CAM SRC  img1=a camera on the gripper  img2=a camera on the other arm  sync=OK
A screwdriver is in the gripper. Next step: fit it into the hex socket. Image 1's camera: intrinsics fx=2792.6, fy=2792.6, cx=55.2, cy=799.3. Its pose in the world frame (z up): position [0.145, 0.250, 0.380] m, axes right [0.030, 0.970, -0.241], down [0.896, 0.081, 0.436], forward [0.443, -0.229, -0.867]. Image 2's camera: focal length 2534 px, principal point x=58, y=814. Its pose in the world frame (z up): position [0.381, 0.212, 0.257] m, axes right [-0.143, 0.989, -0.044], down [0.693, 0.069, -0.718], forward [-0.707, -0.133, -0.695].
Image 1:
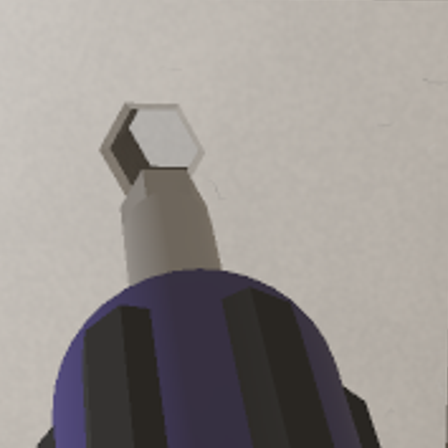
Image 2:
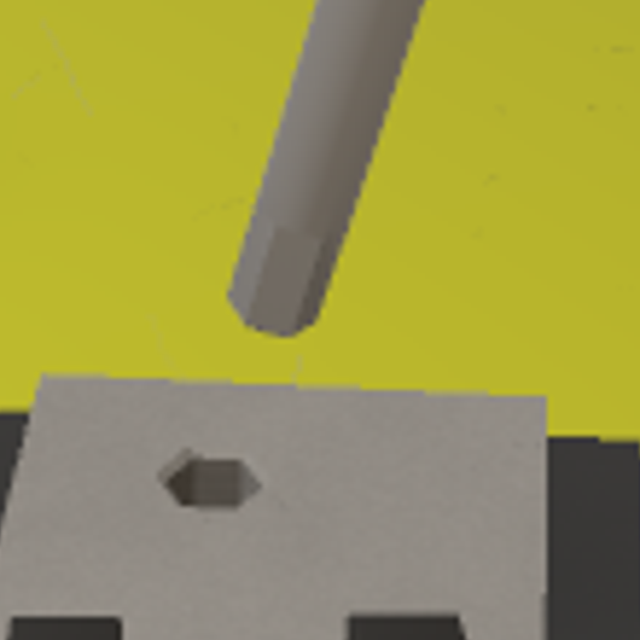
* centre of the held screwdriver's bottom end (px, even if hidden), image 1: x=163, y=205
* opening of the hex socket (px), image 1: x=152, y=151
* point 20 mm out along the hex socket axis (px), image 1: x=103, y=205
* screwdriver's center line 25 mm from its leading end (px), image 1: x=176, y=285
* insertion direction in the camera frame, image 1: [0.24, -0.44, 0.87]
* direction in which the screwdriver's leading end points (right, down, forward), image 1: [-0.01, -0.44, 0.90]
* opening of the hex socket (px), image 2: x=213, y=477
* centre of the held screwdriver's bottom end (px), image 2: x=270, y=313
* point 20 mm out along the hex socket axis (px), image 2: x=213, y=274
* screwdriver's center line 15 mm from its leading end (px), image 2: x=321, y=153
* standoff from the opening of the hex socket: 17.0 mm
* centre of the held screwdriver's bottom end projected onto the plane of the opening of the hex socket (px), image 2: x=267, y=484
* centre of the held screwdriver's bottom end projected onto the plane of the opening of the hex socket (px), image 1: x=201, y=159
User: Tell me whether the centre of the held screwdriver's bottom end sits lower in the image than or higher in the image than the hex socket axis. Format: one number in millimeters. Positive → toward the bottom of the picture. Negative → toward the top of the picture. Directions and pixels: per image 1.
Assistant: 0.5
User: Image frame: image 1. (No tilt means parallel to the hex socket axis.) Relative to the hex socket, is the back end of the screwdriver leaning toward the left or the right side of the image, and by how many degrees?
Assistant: Toward the right side, 14 degrees
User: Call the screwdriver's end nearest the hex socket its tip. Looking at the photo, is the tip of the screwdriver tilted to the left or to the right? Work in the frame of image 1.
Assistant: To the left.
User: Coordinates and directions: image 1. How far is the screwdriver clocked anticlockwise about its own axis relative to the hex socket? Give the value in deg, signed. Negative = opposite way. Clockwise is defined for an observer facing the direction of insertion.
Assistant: -1
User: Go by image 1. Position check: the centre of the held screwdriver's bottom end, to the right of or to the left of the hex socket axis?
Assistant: right
